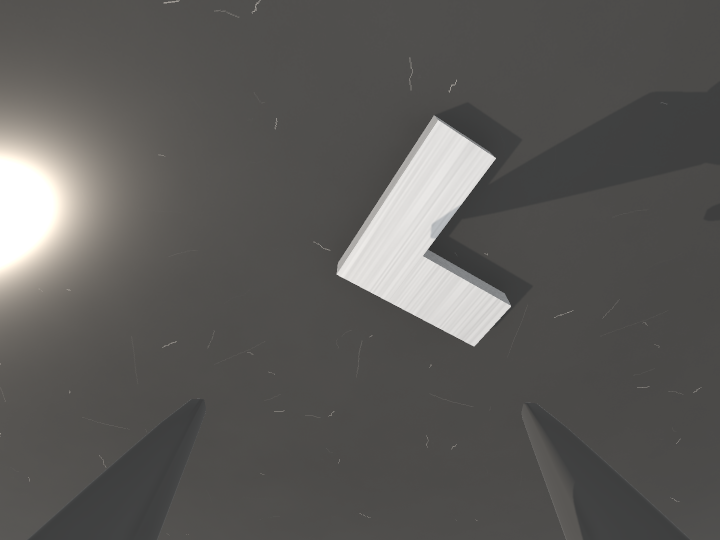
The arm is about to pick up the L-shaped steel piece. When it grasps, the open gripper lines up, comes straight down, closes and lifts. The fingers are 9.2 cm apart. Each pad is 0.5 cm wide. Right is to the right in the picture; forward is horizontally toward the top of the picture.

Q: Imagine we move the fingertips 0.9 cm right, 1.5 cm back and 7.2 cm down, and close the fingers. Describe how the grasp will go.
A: A finger hits the L-shaped steel piece on the way in.
